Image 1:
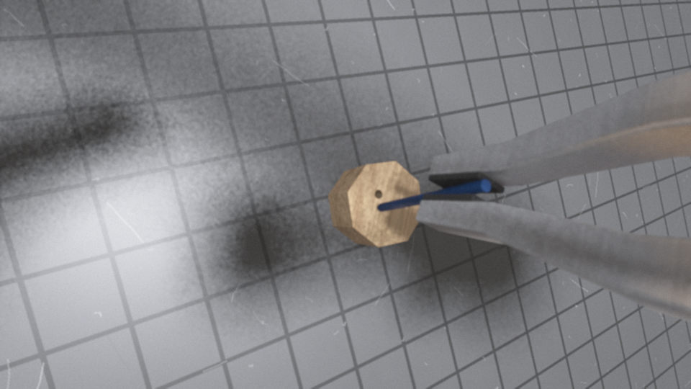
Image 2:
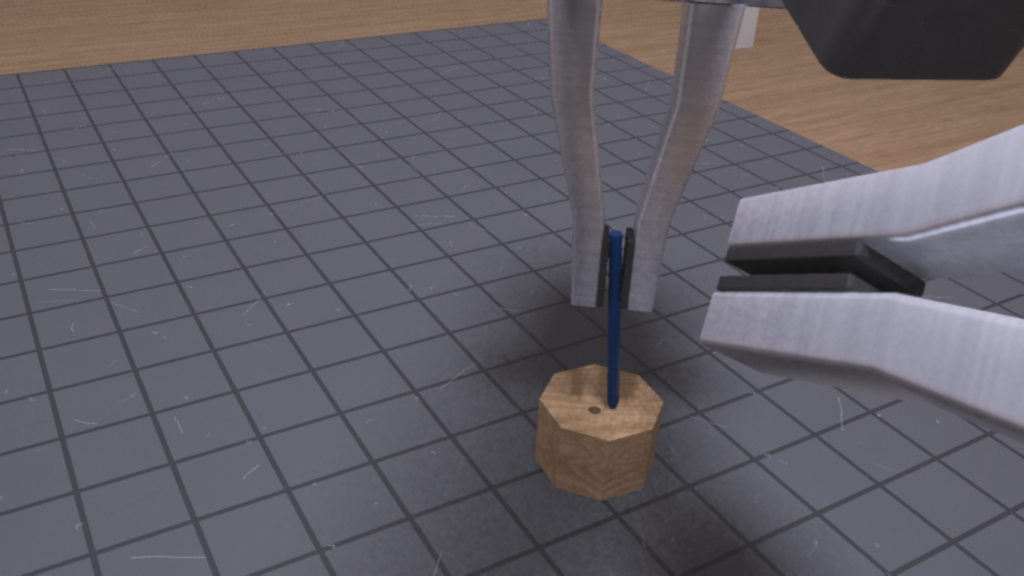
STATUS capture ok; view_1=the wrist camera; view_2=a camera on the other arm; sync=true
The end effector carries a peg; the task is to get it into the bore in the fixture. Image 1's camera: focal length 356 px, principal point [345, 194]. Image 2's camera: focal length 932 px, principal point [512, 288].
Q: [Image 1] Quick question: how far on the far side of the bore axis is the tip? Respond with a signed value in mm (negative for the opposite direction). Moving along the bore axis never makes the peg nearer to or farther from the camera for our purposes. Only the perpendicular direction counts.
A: -0.6

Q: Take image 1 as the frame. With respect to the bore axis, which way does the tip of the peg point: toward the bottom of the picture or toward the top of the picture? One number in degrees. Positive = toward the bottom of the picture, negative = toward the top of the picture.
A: 5

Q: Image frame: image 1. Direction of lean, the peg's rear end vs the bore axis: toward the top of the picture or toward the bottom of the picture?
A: up

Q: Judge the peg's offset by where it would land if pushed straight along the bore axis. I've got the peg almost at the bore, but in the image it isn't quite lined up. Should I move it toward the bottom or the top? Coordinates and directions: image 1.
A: top

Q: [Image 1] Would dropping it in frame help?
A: No

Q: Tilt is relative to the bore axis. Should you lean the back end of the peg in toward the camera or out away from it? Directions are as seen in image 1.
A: toward

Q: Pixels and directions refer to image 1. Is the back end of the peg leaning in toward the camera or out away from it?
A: away
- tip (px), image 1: [378, 208]
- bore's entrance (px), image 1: [378, 194]
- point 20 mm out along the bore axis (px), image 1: [400, 191]
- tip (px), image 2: [612, 407]
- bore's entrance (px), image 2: [594, 410]
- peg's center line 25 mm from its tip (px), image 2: [613, 348]
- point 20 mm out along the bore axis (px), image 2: [600, 363]
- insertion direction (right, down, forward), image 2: [-0.05, 0.86, 0.51]
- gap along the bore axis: 0.3 mm
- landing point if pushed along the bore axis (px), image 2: [612, 407]
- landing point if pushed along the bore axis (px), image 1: [378, 208]
